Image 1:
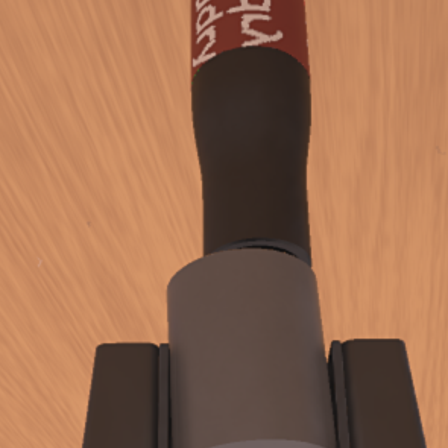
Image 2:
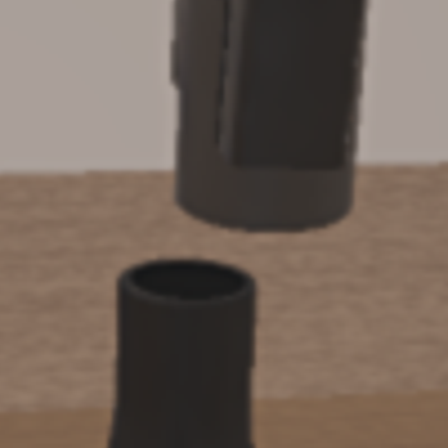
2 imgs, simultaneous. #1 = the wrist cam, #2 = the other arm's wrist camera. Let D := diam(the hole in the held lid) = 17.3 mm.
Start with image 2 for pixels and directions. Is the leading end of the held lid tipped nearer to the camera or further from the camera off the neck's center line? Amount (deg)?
2° further

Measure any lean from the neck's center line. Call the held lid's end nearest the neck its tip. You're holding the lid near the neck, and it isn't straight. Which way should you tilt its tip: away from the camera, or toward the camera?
toward

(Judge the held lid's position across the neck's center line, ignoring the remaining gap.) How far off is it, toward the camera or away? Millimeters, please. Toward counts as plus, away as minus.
-4 mm

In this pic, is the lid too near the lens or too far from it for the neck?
Too far

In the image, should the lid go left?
Yes

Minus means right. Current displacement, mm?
-8 mm

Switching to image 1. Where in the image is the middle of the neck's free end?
[257, 269]

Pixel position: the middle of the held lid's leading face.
[241, 287]

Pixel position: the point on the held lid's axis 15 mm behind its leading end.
[249, 391]

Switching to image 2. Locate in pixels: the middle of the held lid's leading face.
[262, 202]

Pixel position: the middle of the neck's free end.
[187, 279]

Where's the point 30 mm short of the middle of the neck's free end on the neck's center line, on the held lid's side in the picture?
[198, 14]

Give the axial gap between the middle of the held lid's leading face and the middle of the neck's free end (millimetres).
8

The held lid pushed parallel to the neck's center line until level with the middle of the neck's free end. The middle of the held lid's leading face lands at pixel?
[258, 269]

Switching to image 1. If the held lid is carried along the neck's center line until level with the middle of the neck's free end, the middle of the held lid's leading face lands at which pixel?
[239, 236]

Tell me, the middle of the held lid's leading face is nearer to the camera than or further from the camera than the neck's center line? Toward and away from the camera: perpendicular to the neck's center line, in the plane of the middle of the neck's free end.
nearer

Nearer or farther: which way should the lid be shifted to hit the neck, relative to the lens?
Farther
